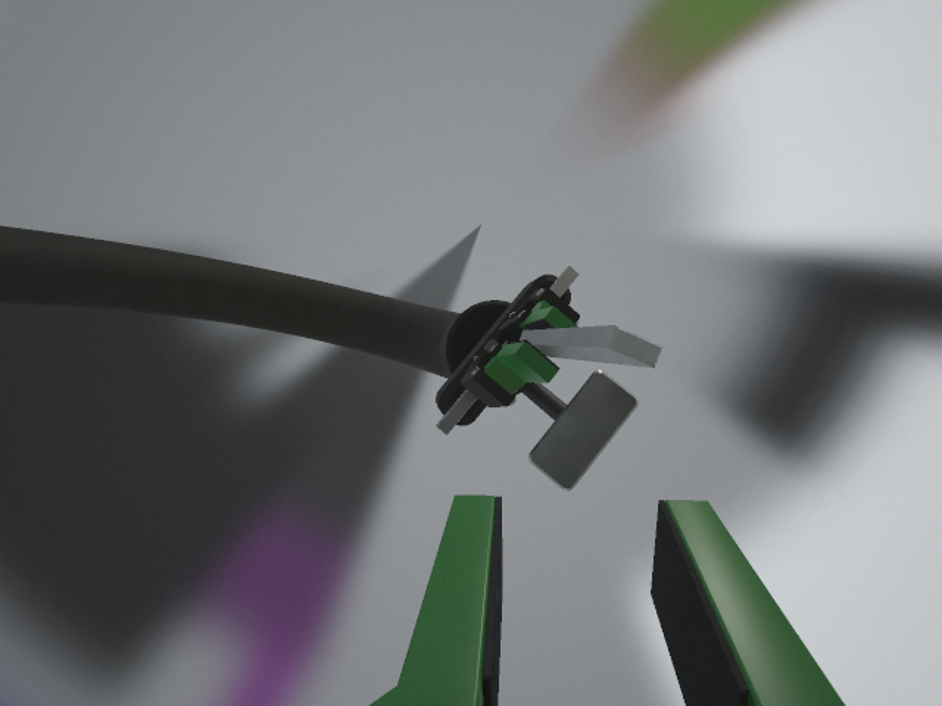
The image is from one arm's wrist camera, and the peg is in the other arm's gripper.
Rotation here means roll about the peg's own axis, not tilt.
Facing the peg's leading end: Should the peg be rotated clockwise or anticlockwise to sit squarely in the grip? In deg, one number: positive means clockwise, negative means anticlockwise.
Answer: 18.1
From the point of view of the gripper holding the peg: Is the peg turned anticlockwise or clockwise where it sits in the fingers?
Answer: Clockwise
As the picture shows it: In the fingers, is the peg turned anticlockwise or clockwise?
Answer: Anticlockwise
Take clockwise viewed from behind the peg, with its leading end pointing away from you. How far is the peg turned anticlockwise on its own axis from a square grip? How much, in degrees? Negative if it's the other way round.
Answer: -18.1
